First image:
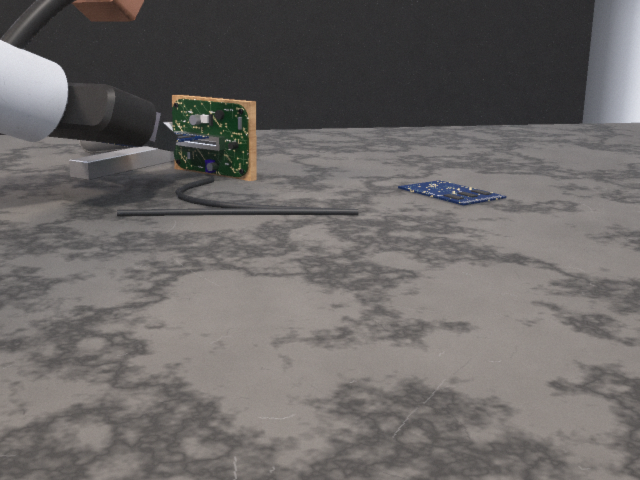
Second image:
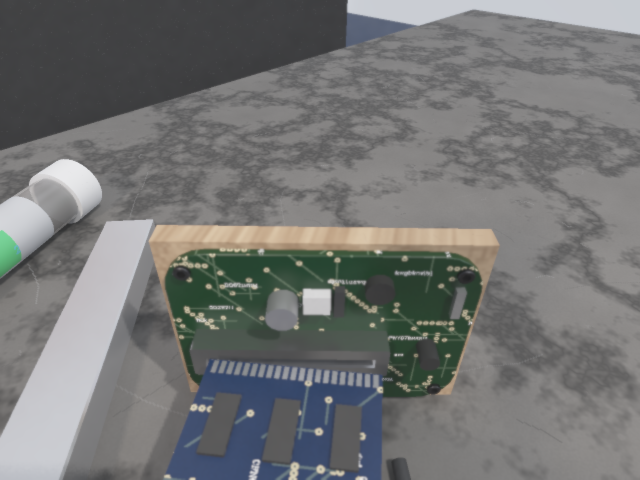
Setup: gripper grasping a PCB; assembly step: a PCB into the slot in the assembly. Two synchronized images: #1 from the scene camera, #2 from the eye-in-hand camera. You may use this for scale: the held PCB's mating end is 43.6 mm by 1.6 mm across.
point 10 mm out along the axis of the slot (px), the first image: [185, 142]

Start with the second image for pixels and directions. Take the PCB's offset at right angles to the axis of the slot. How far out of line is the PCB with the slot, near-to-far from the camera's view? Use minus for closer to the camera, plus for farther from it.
-5.6 mm
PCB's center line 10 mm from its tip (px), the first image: [180, 136]
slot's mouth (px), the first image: [194, 141]
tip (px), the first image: [190, 135]
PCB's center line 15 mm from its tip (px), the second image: [283, 423]
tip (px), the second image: [294, 368]
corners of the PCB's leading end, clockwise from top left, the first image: [173, 132], [208, 136], [208, 138], [174, 134]

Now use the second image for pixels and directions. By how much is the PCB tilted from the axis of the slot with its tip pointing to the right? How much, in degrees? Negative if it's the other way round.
6.6
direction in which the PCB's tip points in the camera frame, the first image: [0.67, -0.19, 0.72]
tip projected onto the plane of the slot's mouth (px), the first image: [195, 134]
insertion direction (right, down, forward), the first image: [0.58, -0.21, 0.79]
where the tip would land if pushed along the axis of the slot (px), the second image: [295, 350]
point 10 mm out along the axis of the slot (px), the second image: [288, 396]
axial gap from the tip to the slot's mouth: 5.6 mm

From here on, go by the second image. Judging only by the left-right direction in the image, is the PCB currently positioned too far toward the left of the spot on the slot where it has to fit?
No

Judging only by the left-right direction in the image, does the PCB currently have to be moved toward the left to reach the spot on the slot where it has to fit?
Yes
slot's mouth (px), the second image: [290, 363]
